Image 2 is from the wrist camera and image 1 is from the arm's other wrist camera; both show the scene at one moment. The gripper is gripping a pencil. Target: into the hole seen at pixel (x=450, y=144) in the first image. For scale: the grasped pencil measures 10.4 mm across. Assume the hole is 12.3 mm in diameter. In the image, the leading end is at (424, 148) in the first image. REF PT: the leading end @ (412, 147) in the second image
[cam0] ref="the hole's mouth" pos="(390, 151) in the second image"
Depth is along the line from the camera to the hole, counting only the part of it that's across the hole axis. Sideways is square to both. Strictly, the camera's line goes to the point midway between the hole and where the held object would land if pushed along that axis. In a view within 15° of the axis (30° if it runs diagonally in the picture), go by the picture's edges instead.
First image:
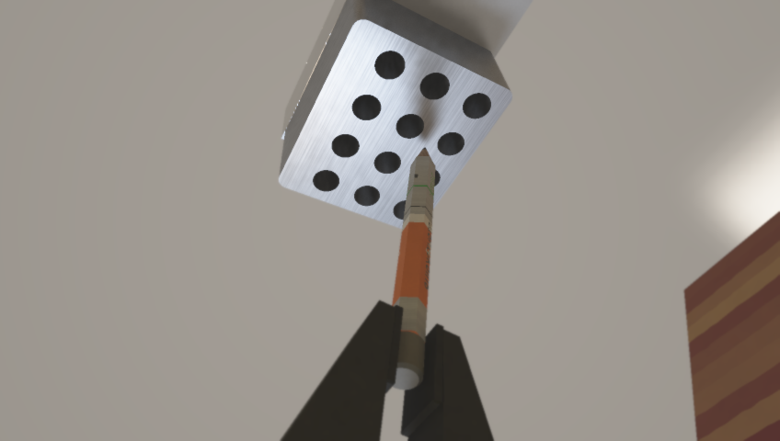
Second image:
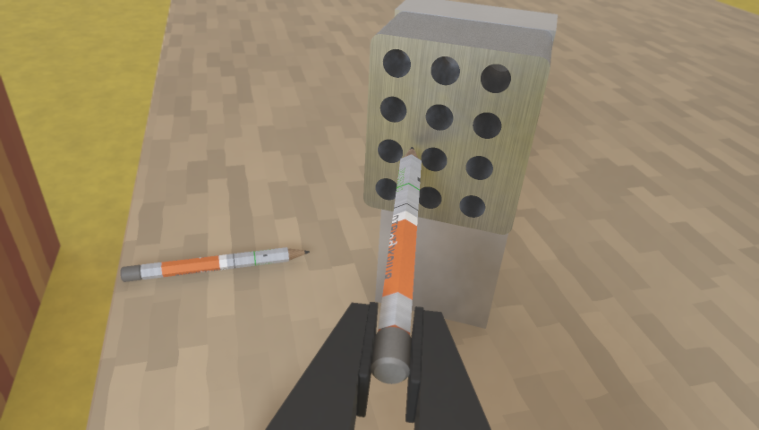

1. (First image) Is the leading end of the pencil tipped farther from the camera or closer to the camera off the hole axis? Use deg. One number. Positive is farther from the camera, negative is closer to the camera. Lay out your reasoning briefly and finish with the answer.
If it were straight, the pencil would be seen about 34° from end-on
It's seen about 27° from end-on
Its back end leans 34 - 27 = 7° closer to the camera, so its leading end points farther from the camera
So: 7
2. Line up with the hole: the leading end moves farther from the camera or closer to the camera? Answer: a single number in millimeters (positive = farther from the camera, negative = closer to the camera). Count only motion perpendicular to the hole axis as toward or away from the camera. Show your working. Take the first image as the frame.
The first image: leading end at (424, 148), hole at (450, 144)
The second image: leading end at (412, 147), hole at (390, 151)
Let g be the gap along the axis, d the offset away from the first image's camera, and s the offset to the right in the first image
s ≈ -11.6 mm
In the first image it looks -1.5 mm out along the axis: 0.56 g + 0.83 d + 0.03 s = -1.5
In the second image it looks -6.5 mm out along the axis: 0.51 g - 0.34 d + 0.79 s = -6.5
Solving: g = 3.0 mm, d = -3.4 mm
So: 3.4
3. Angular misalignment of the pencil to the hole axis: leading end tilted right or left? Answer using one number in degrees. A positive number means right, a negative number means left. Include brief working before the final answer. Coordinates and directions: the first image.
Leading end at (424, 148)
50 mm back along its center line: (418, 211)
If it were straight, that would be at (440, 222)
The difference has a component of 18.4 px left
At about 2.72 px/mm, that's 18.4 / 2.72 = 6.8 mm
Its back end leans asin(6.8 / 50) = 8° that way, so its leading end points right
So: 8
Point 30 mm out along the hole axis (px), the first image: (462, 184)
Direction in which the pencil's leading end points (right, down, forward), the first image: [0.10, -0.57, 0.82]
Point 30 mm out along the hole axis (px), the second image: (371, 182)
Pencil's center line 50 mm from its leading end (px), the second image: (406, 209)
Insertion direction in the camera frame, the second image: [0.28, -0.53, 0.80]
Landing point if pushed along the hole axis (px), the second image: (413, 145)
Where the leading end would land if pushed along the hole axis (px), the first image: (423, 144)
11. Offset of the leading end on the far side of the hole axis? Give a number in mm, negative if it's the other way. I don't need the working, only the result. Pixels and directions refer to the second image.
-9.1
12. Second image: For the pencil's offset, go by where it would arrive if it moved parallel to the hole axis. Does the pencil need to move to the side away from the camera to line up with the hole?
Yes
